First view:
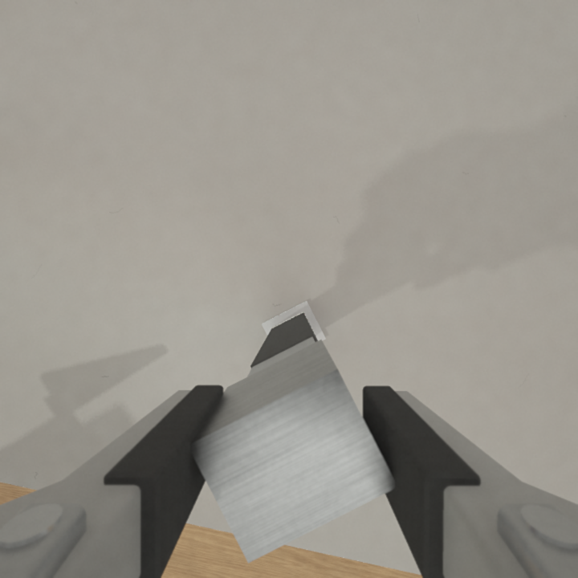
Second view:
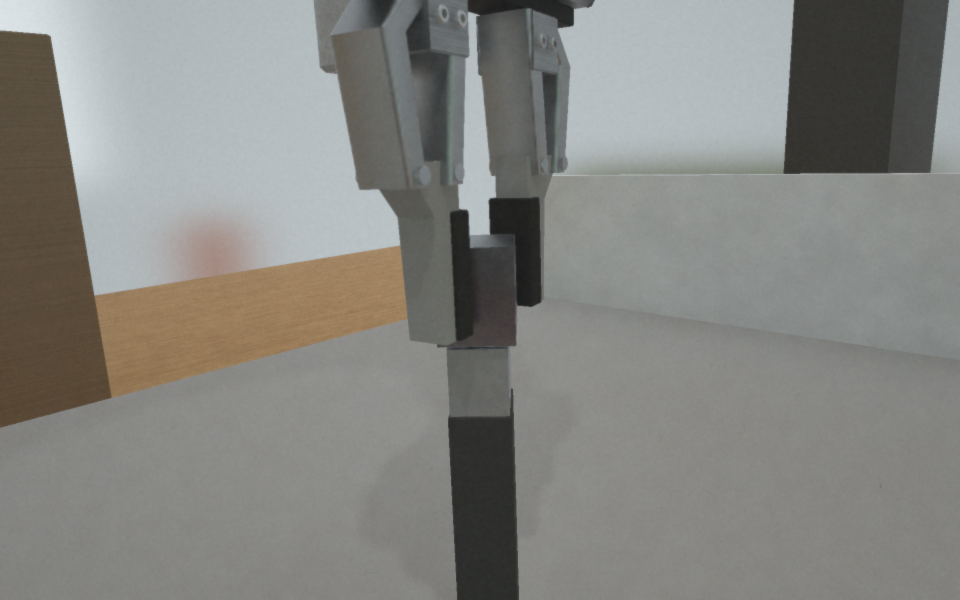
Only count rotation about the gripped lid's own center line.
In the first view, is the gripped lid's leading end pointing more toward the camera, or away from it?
Away

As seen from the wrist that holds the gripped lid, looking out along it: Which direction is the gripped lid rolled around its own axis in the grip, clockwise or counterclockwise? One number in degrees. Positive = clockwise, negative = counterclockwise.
-27

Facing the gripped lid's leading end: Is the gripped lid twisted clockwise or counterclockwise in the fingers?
Clockwise

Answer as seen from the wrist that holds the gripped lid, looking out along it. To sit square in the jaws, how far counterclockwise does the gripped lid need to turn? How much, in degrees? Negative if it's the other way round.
-27
